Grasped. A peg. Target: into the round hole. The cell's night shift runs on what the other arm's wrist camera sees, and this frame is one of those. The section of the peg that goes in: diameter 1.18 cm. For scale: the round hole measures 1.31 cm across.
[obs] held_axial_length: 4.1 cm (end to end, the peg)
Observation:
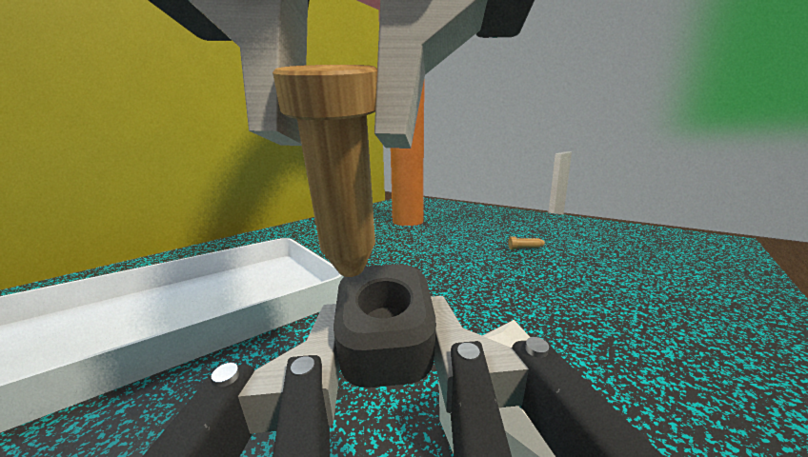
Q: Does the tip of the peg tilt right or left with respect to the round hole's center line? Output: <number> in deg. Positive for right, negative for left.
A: 0
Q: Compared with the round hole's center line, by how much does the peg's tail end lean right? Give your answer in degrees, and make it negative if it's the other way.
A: 0
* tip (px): (351,268)
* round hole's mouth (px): (384,296)
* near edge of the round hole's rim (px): (387,316)
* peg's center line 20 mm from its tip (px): (341,187)
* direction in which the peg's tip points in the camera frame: [0.01, 0.86, 0.51]
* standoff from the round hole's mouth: 10 mm
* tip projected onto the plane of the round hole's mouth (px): (354,300)
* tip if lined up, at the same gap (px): (382,265)
